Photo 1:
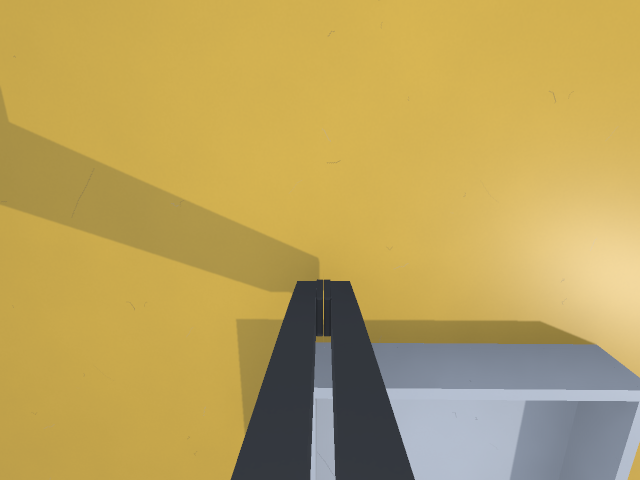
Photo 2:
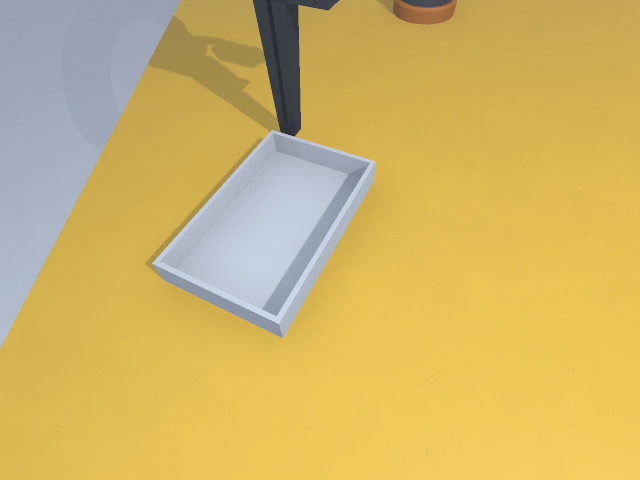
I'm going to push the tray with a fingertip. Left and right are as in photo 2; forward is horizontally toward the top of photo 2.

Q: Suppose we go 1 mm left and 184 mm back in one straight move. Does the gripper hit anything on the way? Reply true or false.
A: true
